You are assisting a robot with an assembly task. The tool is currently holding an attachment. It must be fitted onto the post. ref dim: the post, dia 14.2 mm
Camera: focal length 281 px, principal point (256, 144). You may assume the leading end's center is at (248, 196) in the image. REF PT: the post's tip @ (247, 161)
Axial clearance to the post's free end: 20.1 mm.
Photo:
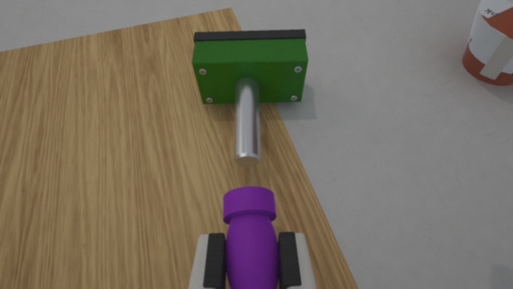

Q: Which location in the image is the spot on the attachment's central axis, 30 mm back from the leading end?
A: (252, 266)
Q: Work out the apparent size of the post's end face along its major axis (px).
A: 23 px
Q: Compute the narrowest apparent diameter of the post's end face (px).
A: 11 px
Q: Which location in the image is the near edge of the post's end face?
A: (247, 156)
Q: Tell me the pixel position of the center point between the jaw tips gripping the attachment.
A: (251, 242)
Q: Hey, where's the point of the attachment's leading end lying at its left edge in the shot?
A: (223, 198)
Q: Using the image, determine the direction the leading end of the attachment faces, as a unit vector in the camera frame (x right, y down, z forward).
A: [-0.07, -0.84, 0.54]
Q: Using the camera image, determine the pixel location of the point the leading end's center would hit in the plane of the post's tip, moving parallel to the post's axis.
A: (248, 158)
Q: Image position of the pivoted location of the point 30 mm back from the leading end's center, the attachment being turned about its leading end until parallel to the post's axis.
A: (248, 266)
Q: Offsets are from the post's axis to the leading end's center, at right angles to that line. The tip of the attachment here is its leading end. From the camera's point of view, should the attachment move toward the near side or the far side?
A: Toward the far side.
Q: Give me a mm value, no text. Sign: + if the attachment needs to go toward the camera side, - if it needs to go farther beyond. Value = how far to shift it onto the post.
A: -3
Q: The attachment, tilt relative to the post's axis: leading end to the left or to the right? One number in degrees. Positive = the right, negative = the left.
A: -3
